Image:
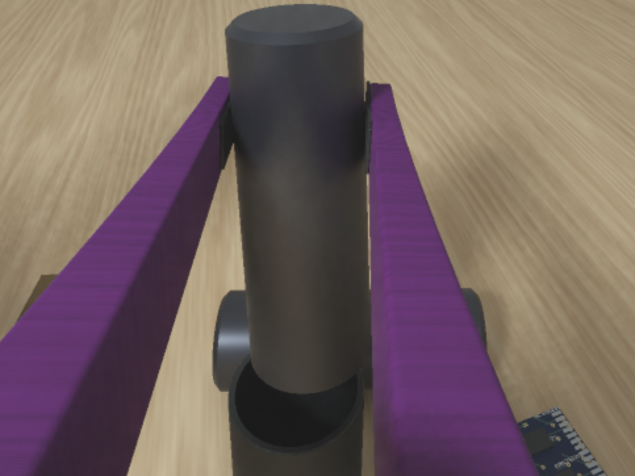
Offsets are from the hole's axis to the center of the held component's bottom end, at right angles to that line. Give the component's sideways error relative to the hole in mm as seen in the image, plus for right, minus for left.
+3.9 mm

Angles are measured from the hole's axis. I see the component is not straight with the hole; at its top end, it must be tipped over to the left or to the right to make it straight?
It must be tipped to the right.

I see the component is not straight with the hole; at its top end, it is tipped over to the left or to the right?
It is tipped to the left.

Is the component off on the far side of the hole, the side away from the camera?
Yes

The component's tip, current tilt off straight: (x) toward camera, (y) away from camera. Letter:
x

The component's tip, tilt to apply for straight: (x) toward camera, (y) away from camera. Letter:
y

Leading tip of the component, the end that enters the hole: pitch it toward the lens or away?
Away
